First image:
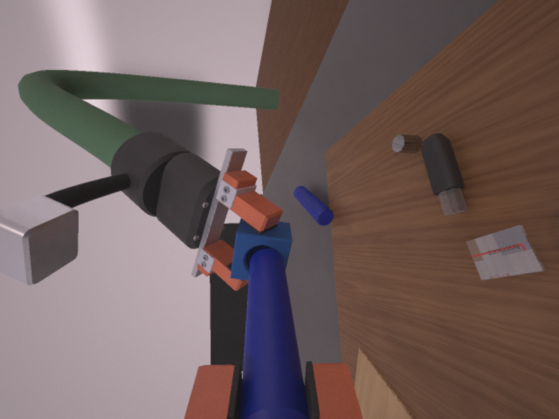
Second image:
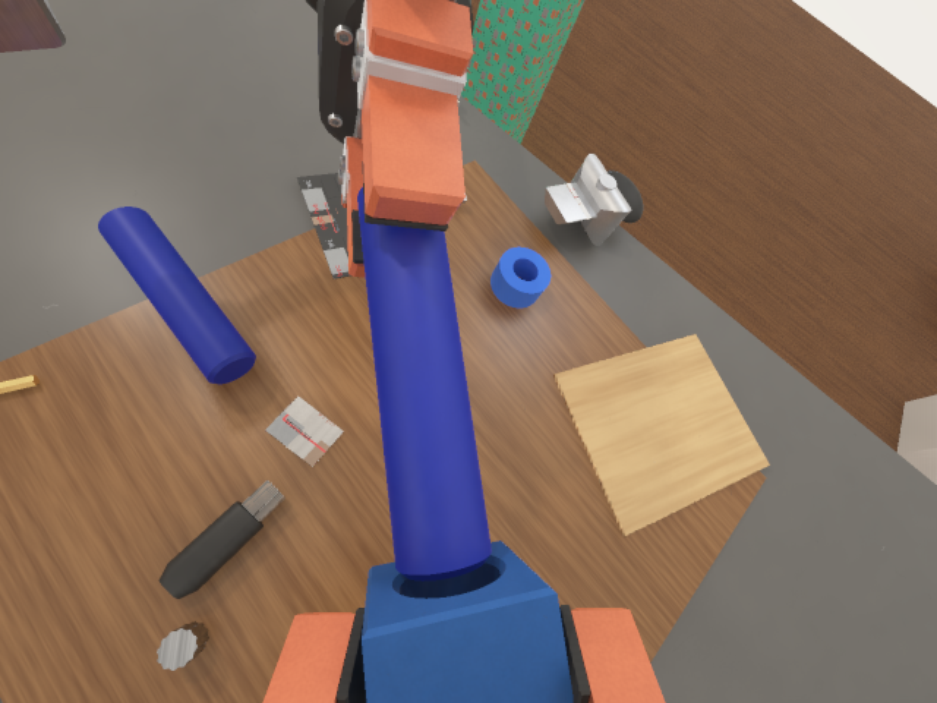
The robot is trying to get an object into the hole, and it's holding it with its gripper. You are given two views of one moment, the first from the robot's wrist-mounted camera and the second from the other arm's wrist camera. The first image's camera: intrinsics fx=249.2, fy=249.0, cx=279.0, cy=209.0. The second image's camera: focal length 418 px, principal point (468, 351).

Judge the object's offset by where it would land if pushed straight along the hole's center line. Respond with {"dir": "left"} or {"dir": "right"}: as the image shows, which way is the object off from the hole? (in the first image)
{"dir": "right"}
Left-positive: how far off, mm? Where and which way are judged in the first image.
-3.7 mm
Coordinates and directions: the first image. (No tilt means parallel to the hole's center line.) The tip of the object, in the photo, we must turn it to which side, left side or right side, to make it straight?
right
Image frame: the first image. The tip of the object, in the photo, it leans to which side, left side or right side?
left
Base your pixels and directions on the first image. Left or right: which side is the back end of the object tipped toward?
Right
